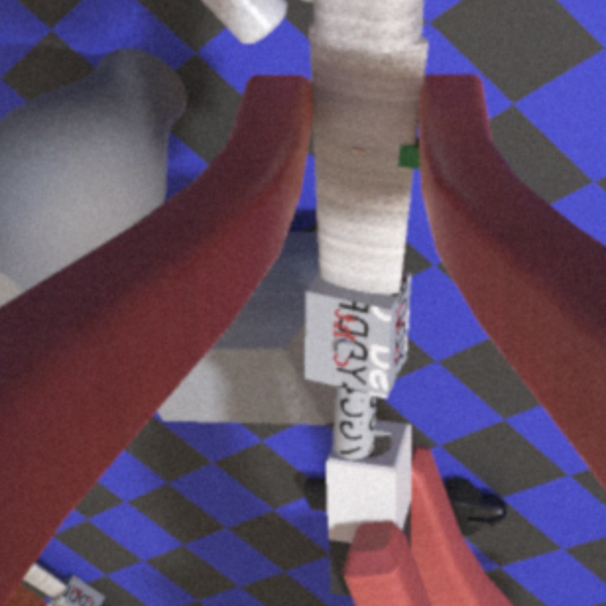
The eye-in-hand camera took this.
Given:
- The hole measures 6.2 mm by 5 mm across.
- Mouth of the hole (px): (369, 441)
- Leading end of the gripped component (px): (353, 445)
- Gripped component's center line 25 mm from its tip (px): (359, 289)
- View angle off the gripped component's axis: 48°
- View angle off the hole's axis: 50°
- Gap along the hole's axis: 3.4 mm
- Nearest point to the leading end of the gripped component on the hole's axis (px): (369, 421)
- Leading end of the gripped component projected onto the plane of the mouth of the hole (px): (354, 465)
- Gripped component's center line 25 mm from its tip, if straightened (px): (350, 285)
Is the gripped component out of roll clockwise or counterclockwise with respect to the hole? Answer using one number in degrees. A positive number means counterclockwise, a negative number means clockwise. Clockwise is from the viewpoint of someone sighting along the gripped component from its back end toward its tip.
-5
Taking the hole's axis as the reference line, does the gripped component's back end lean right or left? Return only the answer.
Right
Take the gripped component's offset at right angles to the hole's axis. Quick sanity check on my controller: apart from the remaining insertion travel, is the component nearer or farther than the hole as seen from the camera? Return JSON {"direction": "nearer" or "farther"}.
{"direction": "nearer"}
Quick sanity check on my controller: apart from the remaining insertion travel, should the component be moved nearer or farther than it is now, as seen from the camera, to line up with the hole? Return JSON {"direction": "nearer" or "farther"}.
{"direction": "farther"}
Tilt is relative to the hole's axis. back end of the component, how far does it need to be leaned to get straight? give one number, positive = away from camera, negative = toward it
+2°
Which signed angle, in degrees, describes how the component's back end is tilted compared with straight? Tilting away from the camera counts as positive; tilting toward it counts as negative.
-2°
